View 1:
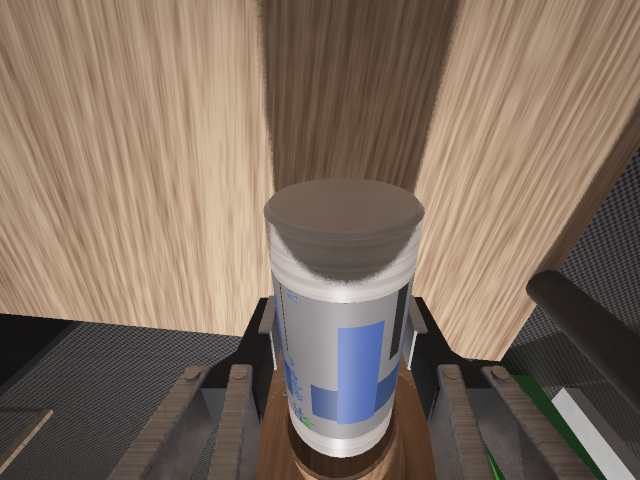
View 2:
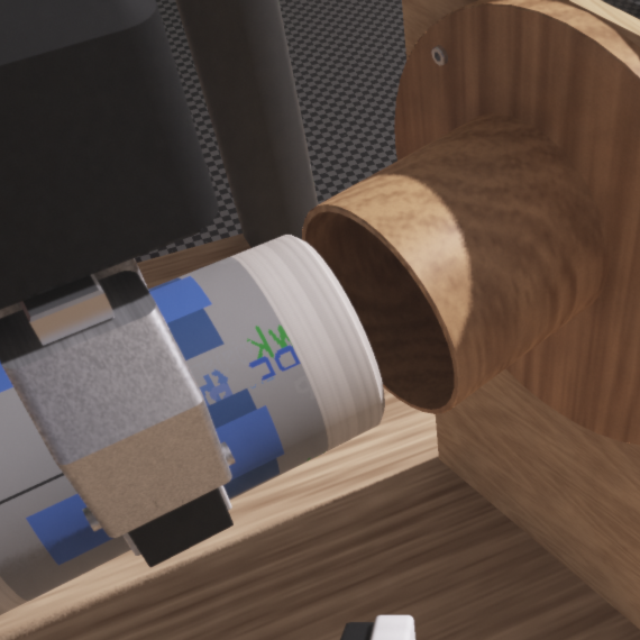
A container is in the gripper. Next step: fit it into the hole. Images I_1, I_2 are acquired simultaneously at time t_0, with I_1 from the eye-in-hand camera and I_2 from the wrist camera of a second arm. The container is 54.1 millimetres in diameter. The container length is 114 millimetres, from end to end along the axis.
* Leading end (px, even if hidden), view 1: [339, 399]
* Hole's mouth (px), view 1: [339, 410]
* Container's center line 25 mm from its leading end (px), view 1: [340, 368]
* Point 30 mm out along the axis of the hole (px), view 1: [328, 377]
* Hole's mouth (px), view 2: [377, 315]
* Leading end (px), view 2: [336, 330]
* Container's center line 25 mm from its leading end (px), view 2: [247, 370]
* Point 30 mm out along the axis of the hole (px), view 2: [284, 375]
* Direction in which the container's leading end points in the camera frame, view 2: [0.82, -0.44, 0.37]
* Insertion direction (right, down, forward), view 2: [0.69, -0.55, 0.47]
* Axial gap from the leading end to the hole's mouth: 11.5 mm
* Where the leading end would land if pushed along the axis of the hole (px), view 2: [370, 308]
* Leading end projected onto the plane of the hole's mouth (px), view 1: [343, 411]
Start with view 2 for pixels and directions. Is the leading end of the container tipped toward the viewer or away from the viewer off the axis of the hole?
Toward
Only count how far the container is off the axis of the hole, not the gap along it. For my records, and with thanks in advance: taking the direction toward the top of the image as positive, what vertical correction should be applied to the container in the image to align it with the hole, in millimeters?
-2.4 mm
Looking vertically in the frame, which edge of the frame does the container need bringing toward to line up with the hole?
The bottom edge
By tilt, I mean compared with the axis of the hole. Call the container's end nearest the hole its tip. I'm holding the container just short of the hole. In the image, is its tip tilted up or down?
Down
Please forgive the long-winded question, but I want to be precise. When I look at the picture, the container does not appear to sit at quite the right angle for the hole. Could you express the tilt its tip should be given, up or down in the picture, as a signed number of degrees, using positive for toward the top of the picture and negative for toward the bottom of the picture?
+8°
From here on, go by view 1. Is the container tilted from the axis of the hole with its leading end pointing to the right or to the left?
Left
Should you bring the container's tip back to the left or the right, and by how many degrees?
The right, 11°
